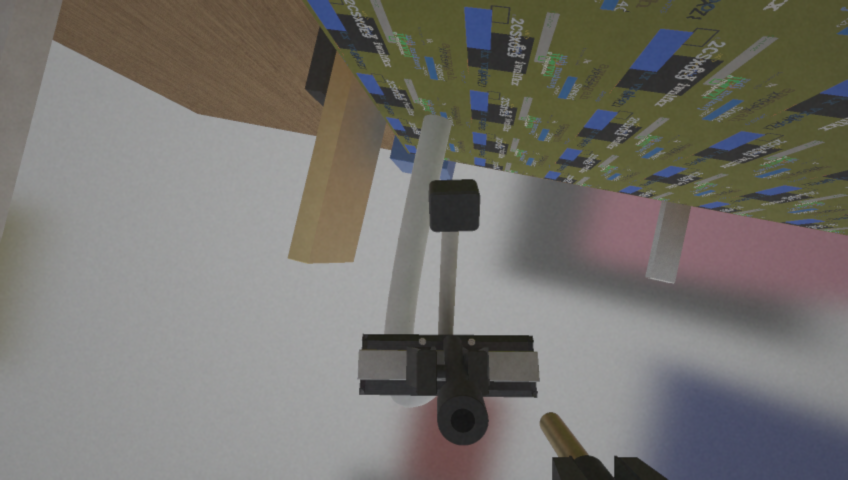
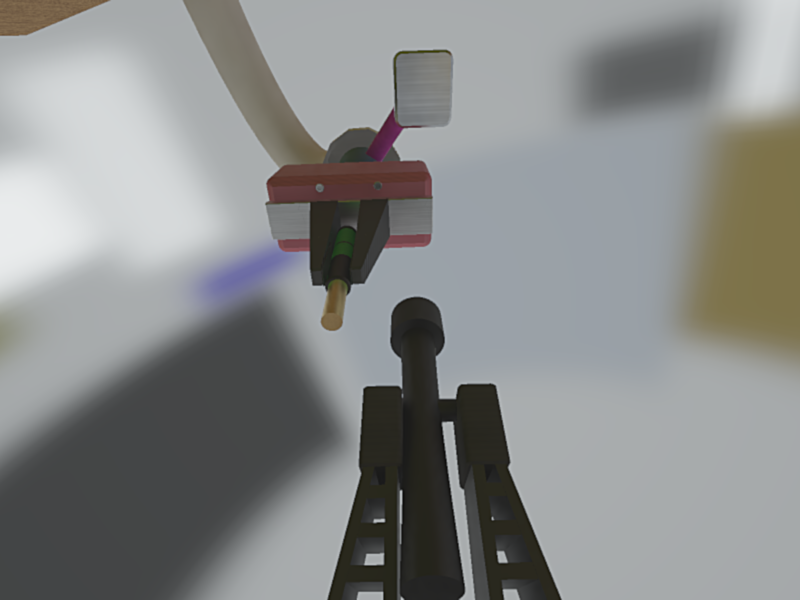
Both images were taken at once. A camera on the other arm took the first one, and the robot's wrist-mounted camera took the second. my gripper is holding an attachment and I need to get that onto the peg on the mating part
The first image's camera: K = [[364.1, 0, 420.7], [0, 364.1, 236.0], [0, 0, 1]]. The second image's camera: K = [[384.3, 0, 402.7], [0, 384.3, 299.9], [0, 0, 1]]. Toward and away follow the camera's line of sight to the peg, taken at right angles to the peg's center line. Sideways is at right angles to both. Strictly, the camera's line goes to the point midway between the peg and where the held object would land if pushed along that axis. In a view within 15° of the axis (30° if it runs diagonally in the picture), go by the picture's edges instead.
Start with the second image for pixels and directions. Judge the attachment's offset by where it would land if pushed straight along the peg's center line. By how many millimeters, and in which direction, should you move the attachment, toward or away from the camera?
2.9 mm away from the camera
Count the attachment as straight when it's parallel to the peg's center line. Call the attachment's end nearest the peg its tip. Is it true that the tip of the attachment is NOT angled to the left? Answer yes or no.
yes
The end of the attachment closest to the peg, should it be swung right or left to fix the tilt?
It should be swung left.
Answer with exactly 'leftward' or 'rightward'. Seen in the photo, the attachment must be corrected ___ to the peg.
leftward
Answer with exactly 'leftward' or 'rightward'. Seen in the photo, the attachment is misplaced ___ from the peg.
rightward
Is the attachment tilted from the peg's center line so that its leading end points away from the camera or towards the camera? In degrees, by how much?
0°
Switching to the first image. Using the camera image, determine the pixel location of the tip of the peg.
[550, 423]
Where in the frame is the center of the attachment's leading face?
[462, 420]
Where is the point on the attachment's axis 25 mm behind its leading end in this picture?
[458, 389]
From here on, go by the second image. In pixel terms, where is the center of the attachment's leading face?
[416, 317]
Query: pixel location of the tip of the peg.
[331, 322]
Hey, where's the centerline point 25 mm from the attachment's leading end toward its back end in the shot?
[418, 362]
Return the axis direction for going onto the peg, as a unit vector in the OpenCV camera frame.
[-0.06, -0.51, 0.86]
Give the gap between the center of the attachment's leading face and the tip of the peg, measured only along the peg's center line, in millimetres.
1.1 mm
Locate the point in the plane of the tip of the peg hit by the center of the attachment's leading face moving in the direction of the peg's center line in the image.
[415, 316]
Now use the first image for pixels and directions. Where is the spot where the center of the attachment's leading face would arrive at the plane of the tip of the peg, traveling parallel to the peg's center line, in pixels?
[463, 422]
